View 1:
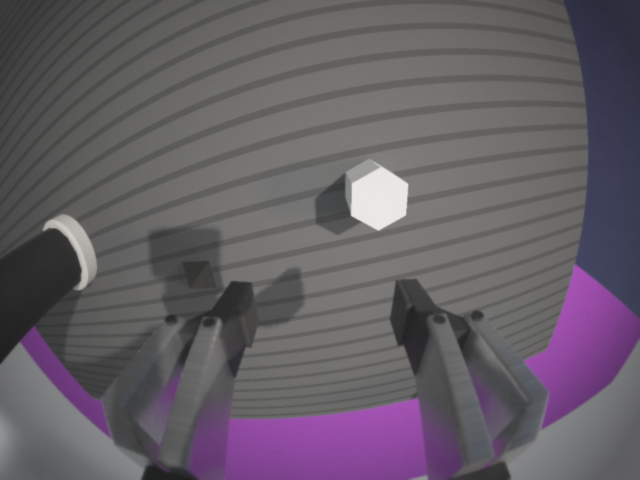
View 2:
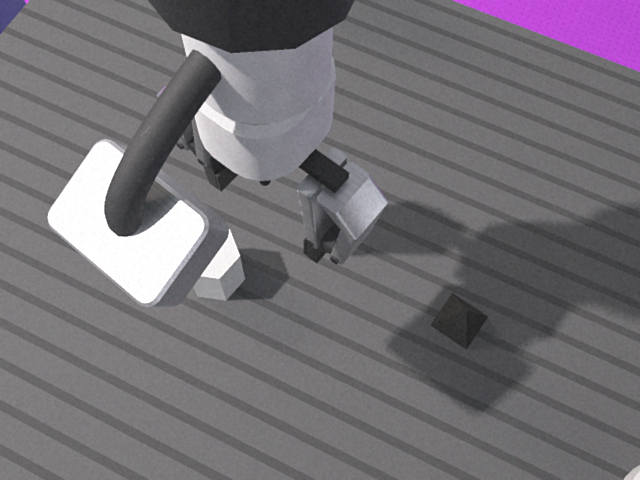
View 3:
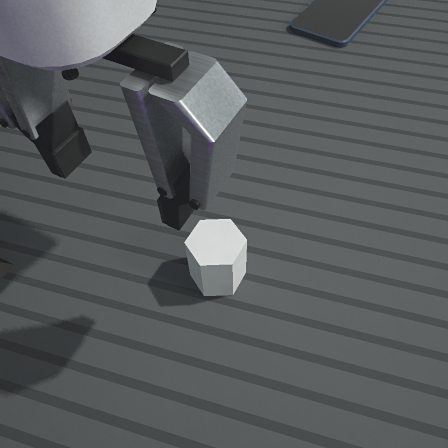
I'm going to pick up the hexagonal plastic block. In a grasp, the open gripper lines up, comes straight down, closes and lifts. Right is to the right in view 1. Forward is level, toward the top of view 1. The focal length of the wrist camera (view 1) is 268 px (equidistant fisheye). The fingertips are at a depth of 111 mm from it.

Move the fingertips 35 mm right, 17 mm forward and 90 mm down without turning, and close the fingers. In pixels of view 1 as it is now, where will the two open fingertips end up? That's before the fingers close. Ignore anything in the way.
[331, 204] and [412, 204]

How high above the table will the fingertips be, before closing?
16 mm

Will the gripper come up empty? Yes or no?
No
